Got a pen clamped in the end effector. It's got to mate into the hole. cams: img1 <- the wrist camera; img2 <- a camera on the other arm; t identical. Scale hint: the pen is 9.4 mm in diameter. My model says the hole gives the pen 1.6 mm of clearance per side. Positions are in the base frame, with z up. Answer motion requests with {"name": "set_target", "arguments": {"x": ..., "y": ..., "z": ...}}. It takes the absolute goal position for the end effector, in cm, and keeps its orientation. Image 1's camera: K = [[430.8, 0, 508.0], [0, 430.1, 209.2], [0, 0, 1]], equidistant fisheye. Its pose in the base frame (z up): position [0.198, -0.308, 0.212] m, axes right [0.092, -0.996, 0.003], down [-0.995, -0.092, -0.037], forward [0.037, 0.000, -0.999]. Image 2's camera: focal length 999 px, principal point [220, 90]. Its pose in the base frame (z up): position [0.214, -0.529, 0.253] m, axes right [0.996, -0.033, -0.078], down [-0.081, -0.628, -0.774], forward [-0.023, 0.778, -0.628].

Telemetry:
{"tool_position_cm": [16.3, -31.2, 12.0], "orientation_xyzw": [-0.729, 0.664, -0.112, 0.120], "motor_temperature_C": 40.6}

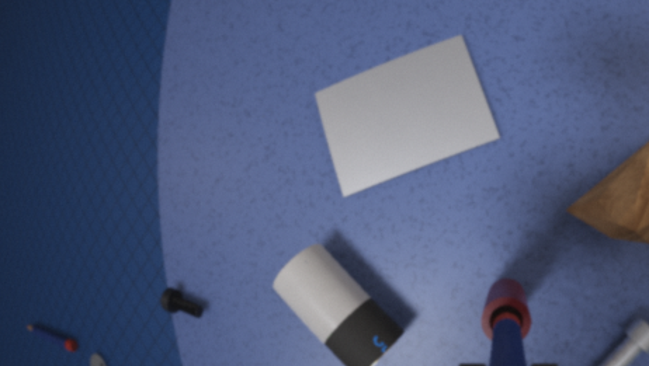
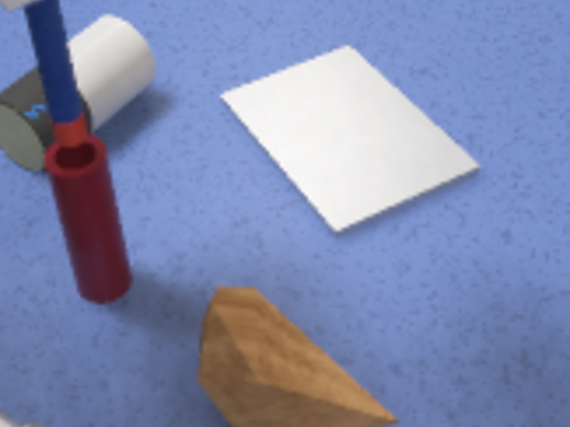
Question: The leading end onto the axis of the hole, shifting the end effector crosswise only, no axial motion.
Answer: {"name": "set_target", "arguments": {"x": 16.3, "y": -31.2, "z": 12.0}}
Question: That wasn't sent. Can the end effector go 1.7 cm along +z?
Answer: {"name": "set_target", "arguments": {"x": 16.3, "y": -31.2, "z": 13.7}}
